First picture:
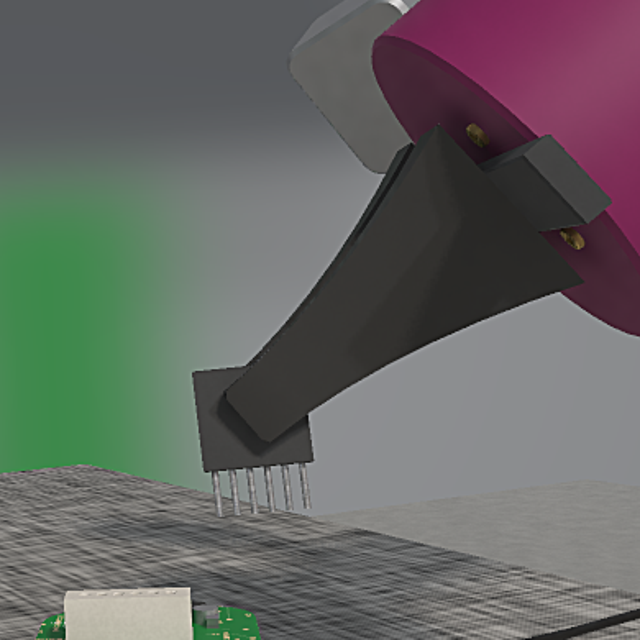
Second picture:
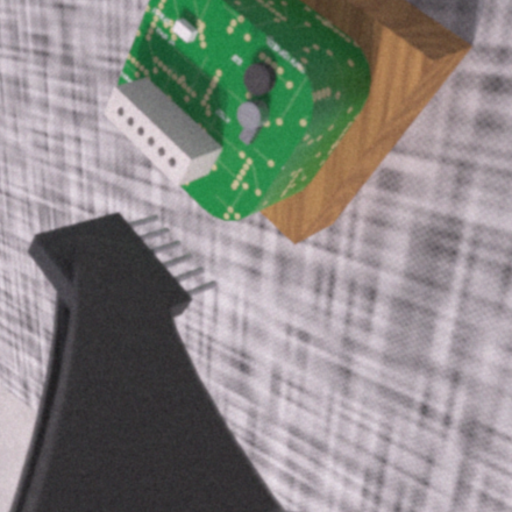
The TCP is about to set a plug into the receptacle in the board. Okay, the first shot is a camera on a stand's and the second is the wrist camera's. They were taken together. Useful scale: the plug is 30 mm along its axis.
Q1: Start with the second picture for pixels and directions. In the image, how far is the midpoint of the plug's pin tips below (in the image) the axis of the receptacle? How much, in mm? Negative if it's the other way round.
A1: +24.4

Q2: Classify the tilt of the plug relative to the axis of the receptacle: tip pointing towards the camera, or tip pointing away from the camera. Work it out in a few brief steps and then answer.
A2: If it were straight, the plug would be seen about 47° from end-on
It's seen about 44° from end-on
Its back end leans 47 - 44 = 3° towards the camera, so its tip points away from the camera
Answer: away

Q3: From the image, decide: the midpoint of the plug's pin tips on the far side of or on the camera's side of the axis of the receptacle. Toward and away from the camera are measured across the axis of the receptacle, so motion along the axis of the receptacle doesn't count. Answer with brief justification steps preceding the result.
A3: The second picture: tip at (184, 250), receptacle at (145, 135)
The first picture: tip at (263, 512), receptacle at (127, 593)
Let g be the gap along the axis, d the offset away from the second picture's camera, and s the offset downward in the second picture
s ≈ 24.4 mm
In the second picture it looks -0.4 mm out along the axis: 0.73 g + 0.68 d - 0.07 s = -0.4
In the first picture it looks 14.5 mm out along the axis: 0.98 g - 0.18 d - 0.12 s = 14.5
Solving: g = 15.1 mm, d = -14.3 mm
Answer: camera's side

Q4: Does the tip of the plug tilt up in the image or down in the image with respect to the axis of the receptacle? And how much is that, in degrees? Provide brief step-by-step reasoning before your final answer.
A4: Tip at (184, 250)
20 mm back along its center line: (106, 276)
If it were straight, that would be at (107, 287)
The difference has a component of 10.9 px up in the image
At about 5.76 px/mm, that's 10.9 / 5.76 = 1.9 mm
Its back end leans asin(1.9 / 20) = 5° that way, so its tip points down in the image
Answer: down, 5°
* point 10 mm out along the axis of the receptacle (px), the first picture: (124, 543)
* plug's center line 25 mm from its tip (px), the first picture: (248, 388)
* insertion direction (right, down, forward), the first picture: [0.06, 1.00, -0.04]
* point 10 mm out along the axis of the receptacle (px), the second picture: (111, 147)
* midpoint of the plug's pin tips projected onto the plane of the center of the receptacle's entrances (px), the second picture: (235, 225)
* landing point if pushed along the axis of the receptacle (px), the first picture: (268, 589)

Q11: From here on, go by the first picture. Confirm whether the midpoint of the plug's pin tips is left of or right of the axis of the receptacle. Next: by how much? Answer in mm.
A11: right, 28.3 mm
